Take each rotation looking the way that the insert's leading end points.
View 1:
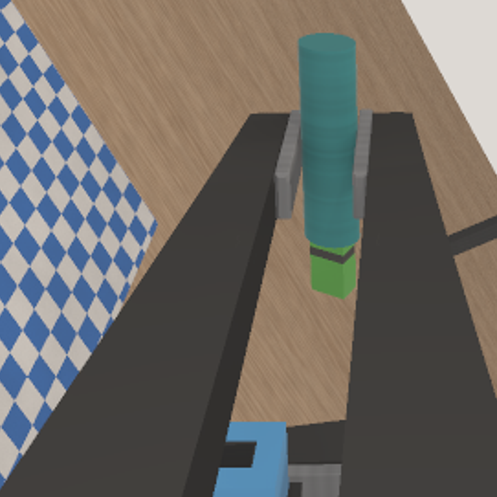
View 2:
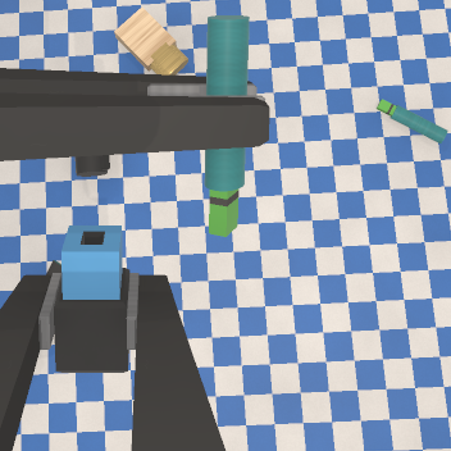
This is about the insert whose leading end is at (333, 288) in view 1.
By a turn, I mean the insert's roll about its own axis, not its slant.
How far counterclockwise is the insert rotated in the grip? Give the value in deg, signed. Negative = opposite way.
-28

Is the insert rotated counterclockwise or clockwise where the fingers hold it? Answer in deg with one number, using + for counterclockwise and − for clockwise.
-28
